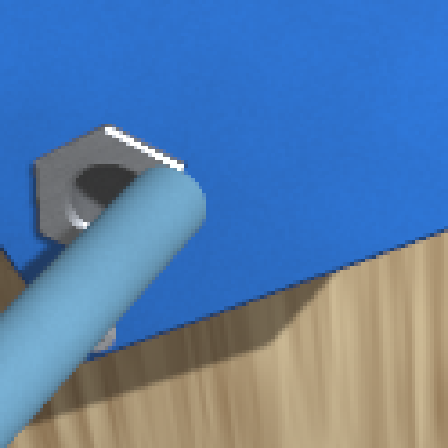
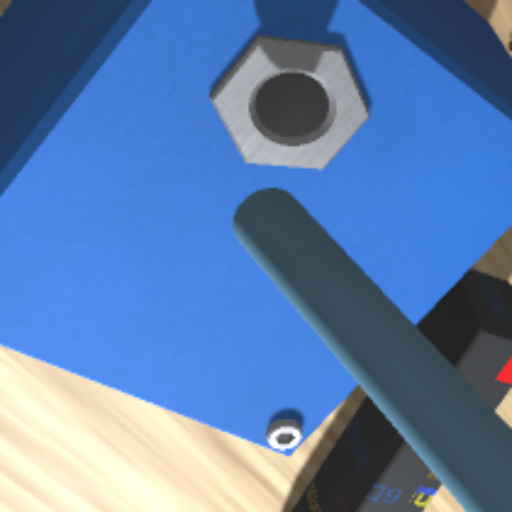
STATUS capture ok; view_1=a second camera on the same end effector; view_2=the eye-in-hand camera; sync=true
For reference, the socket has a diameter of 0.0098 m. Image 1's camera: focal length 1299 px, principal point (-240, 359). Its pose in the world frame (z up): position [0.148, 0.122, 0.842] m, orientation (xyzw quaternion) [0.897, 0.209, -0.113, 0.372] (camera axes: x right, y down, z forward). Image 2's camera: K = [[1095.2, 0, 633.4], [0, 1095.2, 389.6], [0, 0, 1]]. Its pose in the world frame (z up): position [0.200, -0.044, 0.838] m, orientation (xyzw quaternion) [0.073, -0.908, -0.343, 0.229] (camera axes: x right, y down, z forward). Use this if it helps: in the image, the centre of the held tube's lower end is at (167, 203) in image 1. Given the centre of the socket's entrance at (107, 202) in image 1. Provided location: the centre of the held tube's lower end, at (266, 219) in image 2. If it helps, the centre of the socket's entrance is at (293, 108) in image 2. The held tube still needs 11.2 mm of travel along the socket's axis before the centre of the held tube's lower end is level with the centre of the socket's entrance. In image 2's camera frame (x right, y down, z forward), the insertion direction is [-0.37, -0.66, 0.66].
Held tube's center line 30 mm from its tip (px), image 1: (44, 333)
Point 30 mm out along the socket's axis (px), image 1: (61, 346)
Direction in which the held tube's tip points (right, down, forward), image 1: [0.61, -0.51, 0.61]
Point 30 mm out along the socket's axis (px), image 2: (334, 232)
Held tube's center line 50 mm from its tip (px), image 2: (465, 443)
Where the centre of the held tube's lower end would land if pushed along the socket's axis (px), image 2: (255, 175)
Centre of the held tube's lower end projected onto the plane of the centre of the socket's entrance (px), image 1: (180, 153)
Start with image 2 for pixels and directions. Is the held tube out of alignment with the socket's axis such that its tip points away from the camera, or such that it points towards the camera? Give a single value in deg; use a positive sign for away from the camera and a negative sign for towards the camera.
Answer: -1
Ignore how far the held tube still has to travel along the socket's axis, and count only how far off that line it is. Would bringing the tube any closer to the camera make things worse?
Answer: No
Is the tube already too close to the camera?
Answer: No
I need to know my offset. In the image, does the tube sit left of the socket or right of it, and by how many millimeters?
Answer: Left of it, 7.4 mm
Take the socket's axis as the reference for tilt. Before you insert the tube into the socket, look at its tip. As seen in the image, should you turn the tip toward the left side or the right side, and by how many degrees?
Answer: The right side, 16 degrees
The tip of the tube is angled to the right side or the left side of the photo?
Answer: It is angled to the left side.
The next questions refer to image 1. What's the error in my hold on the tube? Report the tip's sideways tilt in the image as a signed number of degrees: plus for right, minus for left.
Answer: 16°
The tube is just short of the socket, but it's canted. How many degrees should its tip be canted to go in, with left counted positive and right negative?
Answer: +16°
